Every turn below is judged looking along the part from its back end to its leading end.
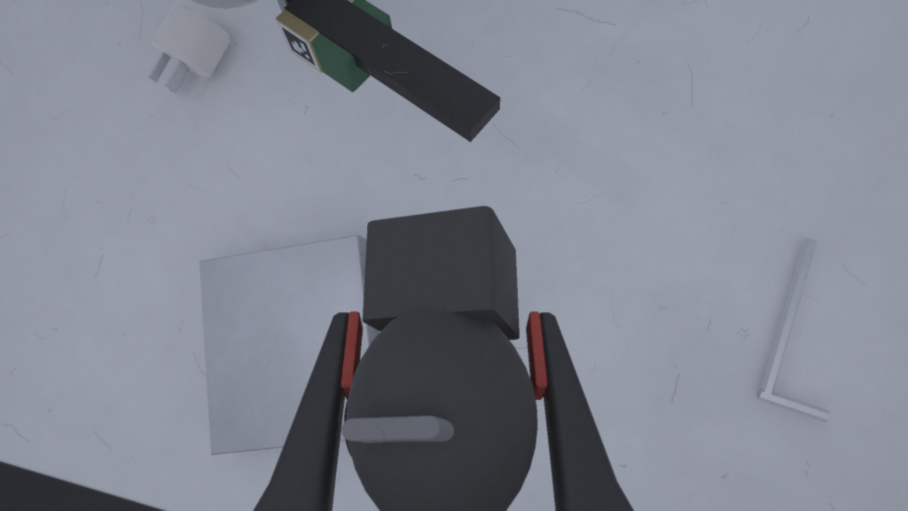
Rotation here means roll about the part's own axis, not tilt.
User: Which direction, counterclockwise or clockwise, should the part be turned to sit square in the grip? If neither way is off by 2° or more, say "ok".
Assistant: Clockwise
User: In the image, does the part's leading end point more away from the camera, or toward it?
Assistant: Away
